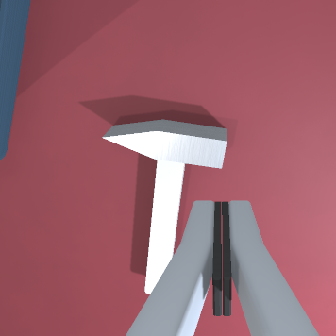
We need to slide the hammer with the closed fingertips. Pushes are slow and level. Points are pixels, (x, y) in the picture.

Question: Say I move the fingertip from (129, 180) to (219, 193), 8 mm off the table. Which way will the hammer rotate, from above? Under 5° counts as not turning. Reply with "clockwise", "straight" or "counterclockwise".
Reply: counterclockwise

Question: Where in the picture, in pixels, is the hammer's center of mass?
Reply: (176, 150)

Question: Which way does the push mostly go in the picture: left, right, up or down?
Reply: right
